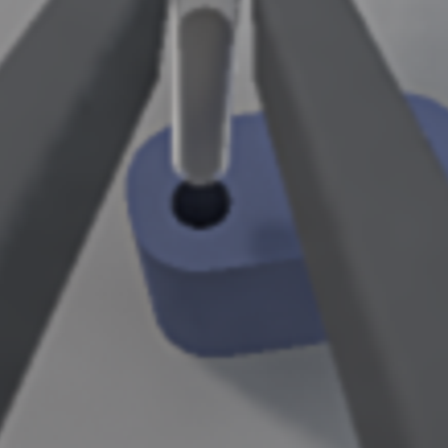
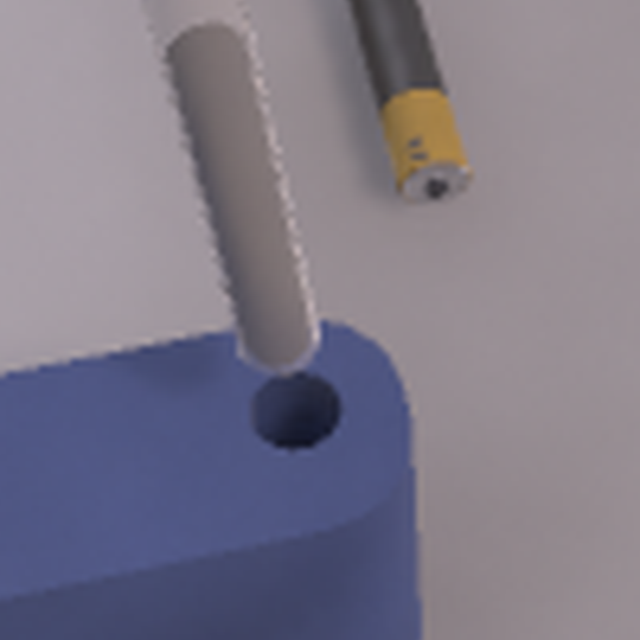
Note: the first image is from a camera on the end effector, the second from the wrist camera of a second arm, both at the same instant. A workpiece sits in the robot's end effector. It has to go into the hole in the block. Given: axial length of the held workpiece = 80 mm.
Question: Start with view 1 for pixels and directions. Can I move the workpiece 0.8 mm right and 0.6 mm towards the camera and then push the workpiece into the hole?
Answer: No. That move goes the wrong way. Tilt the workpiece's rear end 4 deg left and 4 deg away from the camera, pivoting on its leading end. Shift the workpiece 0.8 mm left and 0.6 mm towards the camera. Then slide it straight in.
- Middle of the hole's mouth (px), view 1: (200, 202)
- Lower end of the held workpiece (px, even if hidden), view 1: (200, 162)
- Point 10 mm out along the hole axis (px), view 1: (197, 176)
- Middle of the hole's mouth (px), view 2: (295, 410)
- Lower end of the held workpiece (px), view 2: (280, 346)
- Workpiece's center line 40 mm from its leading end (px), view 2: (213, 83)
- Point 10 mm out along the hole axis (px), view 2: (288, 360)
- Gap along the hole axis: 13.9 mm
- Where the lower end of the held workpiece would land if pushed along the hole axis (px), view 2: (289, 415)
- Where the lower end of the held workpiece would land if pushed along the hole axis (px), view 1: (204, 198)
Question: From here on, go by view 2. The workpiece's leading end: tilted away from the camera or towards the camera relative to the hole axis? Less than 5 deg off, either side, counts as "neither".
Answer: neither
